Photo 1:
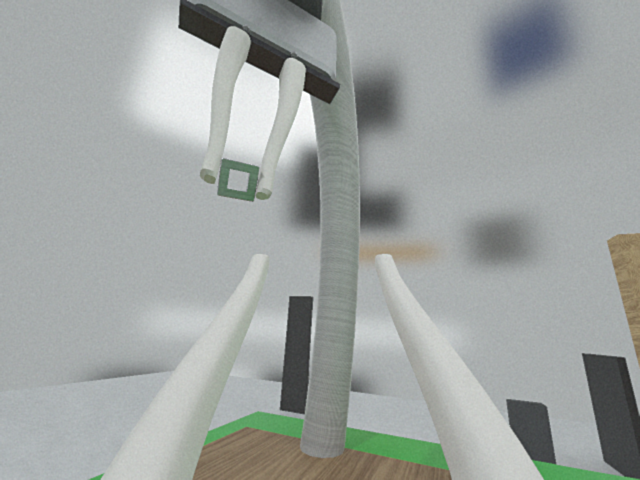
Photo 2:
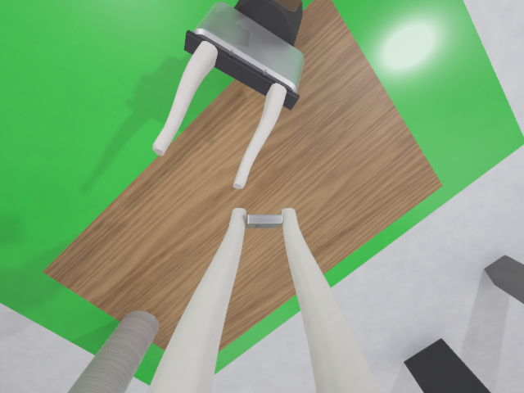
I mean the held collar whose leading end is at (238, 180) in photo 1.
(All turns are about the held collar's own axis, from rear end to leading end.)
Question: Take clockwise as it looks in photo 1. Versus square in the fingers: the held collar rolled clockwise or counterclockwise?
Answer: counterclockwise

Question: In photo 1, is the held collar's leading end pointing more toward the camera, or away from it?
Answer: toward
